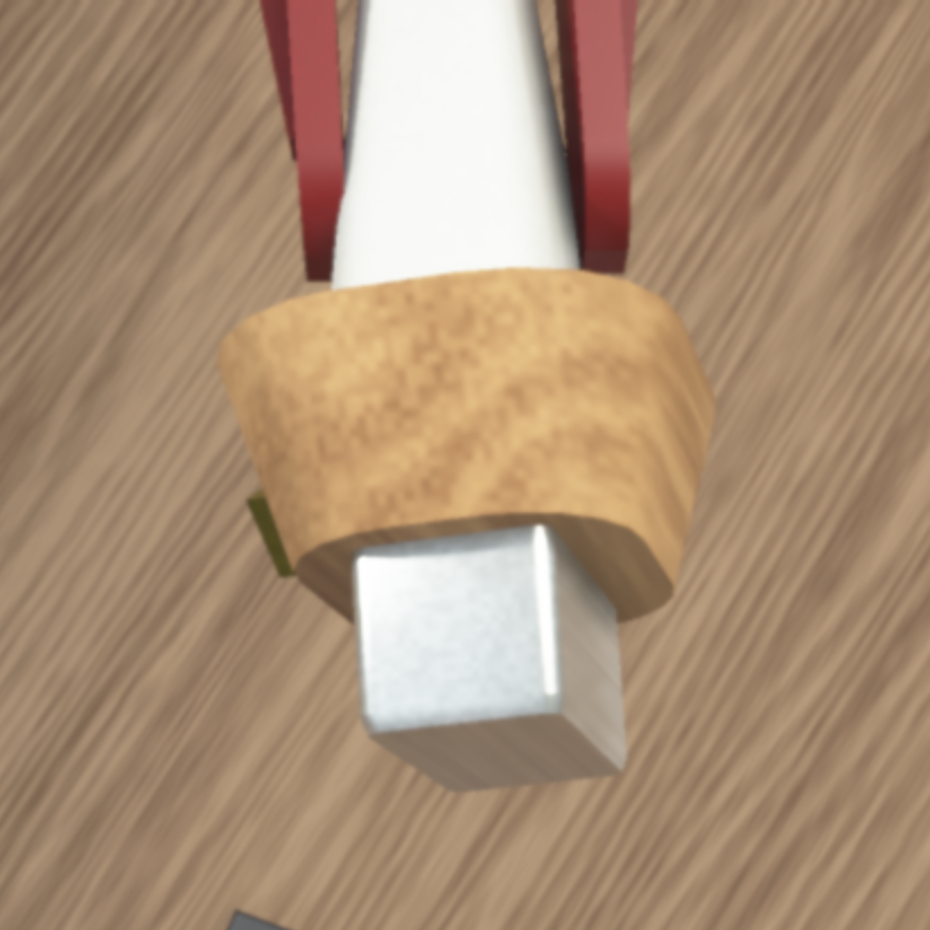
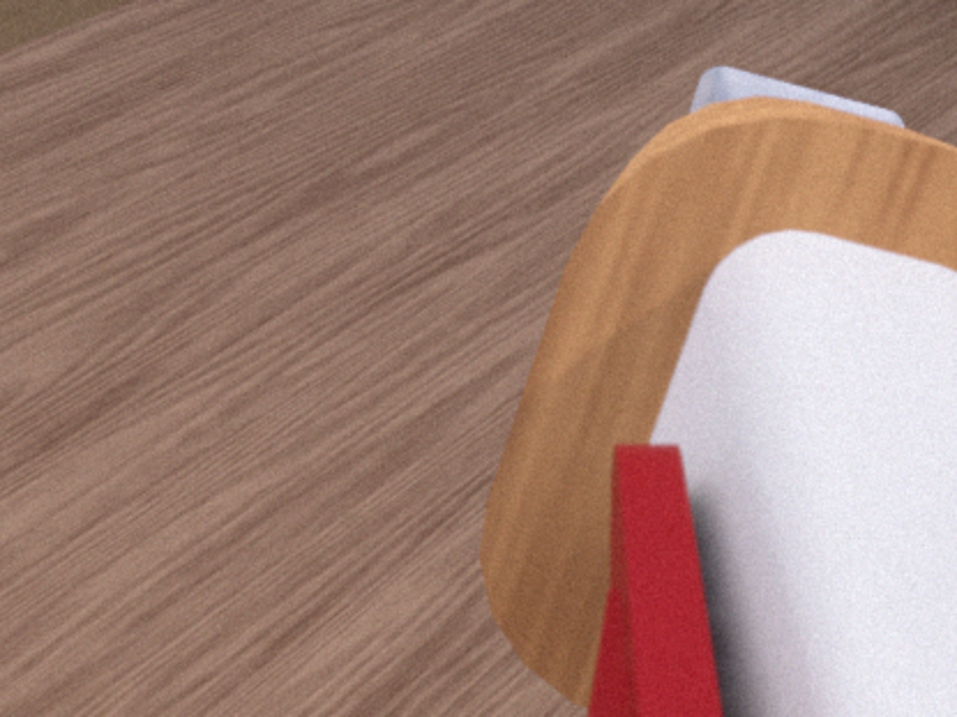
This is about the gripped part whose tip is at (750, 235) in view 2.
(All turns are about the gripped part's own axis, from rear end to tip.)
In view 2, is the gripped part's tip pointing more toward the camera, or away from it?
away
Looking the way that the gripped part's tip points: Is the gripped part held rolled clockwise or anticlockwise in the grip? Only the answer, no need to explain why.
clockwise
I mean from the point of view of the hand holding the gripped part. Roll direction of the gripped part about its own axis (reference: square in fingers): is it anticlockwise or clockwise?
clockwise
